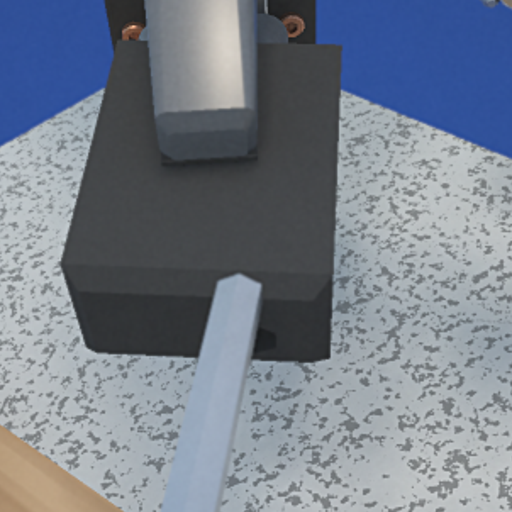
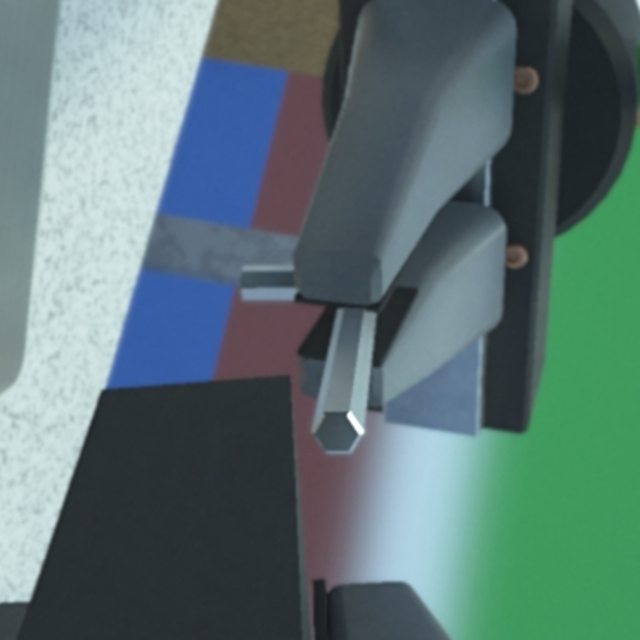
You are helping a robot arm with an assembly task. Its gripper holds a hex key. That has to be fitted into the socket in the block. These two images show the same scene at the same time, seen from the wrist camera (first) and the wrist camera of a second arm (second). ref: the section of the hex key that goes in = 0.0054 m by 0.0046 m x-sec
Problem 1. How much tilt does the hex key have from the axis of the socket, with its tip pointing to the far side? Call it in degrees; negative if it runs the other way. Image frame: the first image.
7.1
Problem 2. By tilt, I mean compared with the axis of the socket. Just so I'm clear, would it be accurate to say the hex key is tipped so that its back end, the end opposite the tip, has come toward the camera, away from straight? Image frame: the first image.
Yes
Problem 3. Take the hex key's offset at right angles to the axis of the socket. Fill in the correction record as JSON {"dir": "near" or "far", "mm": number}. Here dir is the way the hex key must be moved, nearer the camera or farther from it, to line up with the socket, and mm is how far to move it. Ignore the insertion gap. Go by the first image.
{"dir": "far", "mm": 15}
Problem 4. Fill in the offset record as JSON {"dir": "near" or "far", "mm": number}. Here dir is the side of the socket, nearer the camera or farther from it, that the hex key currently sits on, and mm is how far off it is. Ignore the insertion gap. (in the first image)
{"dir": "near", "mm": 15}
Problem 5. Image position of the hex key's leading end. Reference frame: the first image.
(240, 289)
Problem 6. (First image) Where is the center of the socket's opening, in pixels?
(254, 339)
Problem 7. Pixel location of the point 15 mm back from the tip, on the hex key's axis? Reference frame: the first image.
(216, 398)
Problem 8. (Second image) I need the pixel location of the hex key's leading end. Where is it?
(337, 433)
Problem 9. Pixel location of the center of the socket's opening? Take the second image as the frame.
(188, 458)
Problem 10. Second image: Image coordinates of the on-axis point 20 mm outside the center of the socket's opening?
(201, 368)
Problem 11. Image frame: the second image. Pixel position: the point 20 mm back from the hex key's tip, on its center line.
(349, 359)
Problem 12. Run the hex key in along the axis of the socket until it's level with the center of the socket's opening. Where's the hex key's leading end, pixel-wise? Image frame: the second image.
(339, 451)
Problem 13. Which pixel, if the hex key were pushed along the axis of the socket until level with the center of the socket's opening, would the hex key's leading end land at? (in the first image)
(243, 263)
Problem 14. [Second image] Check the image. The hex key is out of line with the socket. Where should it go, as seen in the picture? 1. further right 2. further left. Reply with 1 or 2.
2
